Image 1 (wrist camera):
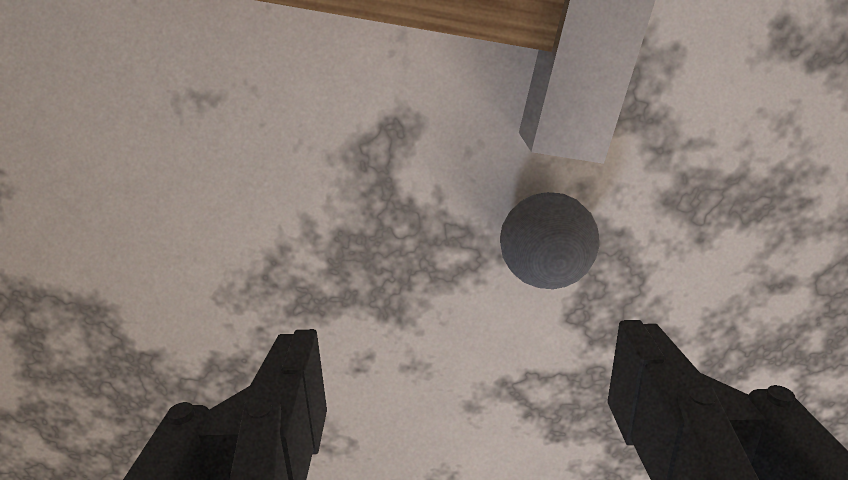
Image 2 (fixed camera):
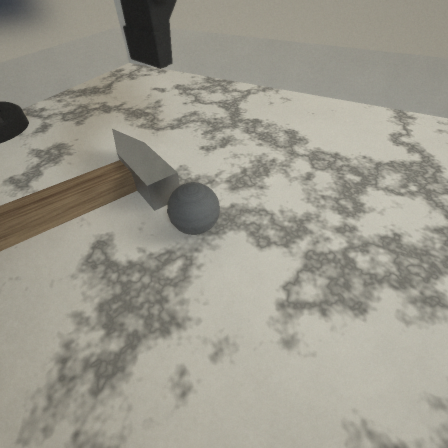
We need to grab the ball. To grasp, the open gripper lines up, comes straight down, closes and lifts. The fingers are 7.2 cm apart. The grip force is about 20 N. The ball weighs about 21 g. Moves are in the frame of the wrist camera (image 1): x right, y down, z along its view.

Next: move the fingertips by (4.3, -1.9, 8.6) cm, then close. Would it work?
No

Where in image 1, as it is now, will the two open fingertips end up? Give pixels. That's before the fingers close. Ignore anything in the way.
(467, 273) and (646, 268)

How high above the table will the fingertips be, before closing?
3.5 cm
